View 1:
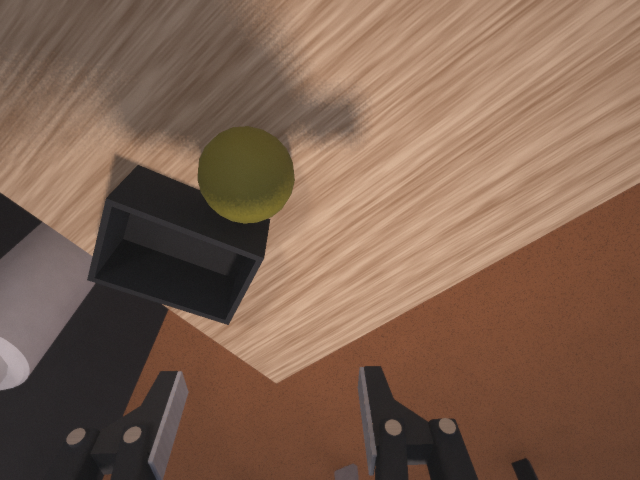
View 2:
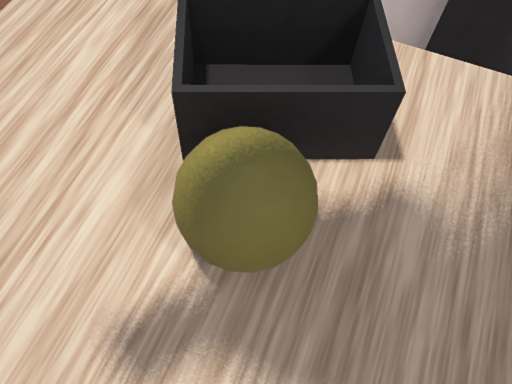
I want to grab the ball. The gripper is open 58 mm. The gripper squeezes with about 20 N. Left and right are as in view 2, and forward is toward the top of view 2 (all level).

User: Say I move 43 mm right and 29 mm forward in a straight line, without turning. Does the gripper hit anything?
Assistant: No
